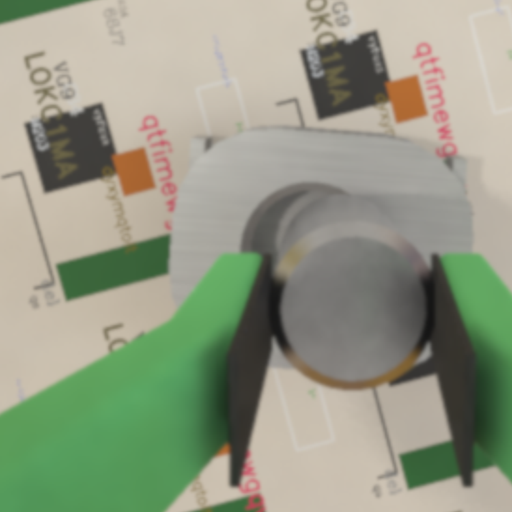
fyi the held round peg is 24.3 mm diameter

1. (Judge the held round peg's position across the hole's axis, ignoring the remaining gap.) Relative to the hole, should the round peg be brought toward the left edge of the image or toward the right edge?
It should be brought toward the left edge.
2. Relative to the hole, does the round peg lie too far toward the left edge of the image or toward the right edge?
It lies too far toward the right edge.
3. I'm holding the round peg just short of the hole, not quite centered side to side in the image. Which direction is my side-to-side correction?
Leftward.
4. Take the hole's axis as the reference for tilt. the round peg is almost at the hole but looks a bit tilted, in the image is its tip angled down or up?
its tip is angled down.
